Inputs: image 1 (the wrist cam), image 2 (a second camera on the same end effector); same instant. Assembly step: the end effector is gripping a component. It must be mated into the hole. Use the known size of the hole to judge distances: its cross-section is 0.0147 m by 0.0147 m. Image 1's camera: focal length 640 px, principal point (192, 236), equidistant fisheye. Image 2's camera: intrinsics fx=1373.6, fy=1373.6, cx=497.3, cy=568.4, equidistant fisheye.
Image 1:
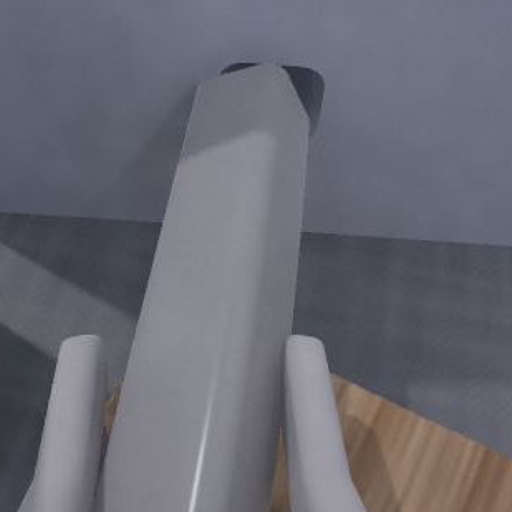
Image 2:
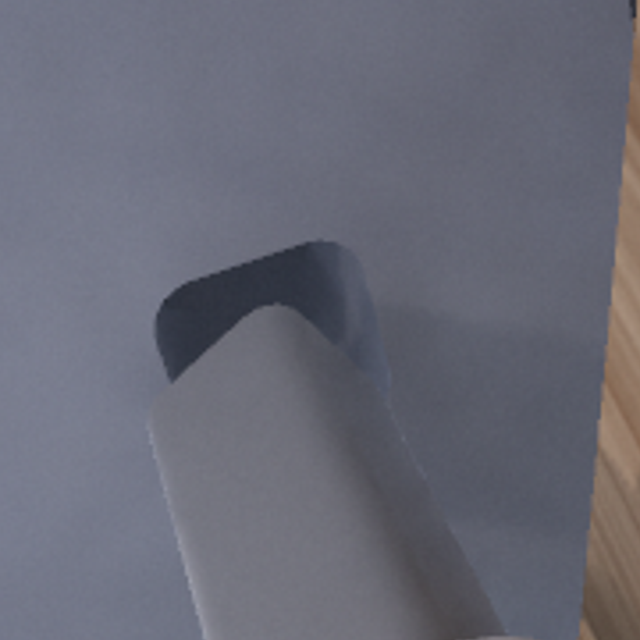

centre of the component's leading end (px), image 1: (253, 106)
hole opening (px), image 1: (269, 105)
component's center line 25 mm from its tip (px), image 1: (229, 255)
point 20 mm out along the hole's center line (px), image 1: (268, 215)
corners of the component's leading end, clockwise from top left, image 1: (190, 83), (280, 59), (314, 130), (230, 148)
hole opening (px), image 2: (275, 356)
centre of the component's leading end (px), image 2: (265, 410)
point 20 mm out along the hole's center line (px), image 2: (345, 510)
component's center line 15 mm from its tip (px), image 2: (319, 547)
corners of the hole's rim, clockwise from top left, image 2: (140, 298), (353, 227), (400, 410), (204, 478)
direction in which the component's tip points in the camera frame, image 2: [-0.34, -0.62, 0.71]
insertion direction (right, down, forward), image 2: [-0.33, -0.56, 0.76]
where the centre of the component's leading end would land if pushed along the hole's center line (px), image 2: (258, 393)
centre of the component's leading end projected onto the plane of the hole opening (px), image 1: (254, 94)
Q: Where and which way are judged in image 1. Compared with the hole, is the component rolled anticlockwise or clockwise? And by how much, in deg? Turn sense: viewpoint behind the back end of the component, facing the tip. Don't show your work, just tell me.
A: 27 degrees anticlockwise
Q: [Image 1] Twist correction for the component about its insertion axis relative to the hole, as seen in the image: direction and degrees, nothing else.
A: clockwise 27°
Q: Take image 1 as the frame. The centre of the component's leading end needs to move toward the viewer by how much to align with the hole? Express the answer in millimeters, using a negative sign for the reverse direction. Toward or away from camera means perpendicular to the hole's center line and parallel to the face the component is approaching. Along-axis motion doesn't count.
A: -2.0
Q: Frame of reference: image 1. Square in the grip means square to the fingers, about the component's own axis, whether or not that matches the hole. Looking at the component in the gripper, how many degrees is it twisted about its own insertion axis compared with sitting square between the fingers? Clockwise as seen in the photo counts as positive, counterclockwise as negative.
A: -27°
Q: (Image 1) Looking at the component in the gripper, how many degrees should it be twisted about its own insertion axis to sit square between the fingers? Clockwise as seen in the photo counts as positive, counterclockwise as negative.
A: 27°
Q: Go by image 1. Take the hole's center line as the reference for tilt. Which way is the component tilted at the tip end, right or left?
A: Right
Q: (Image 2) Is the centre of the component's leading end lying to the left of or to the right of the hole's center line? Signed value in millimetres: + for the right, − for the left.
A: -2.1
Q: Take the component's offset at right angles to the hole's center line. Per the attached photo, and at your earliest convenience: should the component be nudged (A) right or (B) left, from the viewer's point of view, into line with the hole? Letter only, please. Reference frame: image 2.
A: A
